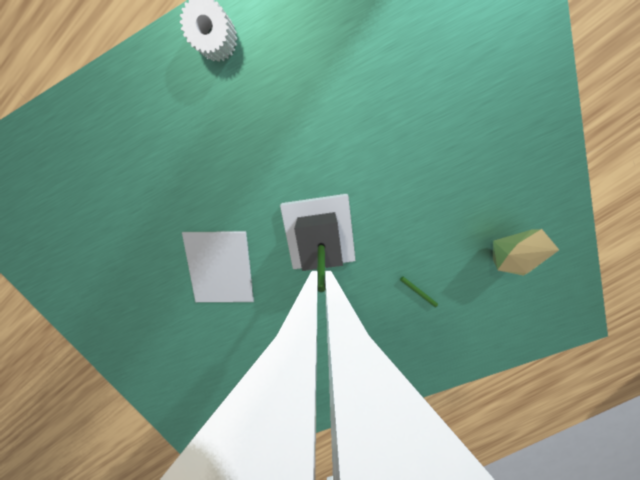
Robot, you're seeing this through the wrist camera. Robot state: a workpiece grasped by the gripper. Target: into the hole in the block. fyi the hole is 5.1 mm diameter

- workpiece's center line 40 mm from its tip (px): (321, 286)
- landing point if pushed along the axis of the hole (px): (321, 246)
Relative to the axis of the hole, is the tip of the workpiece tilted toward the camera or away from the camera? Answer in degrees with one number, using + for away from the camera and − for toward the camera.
-8
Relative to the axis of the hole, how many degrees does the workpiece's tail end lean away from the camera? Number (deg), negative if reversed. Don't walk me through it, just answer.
8
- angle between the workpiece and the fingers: 8 deg
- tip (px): (321, 248)
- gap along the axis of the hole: 2.9 mm
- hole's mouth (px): (321, 246)
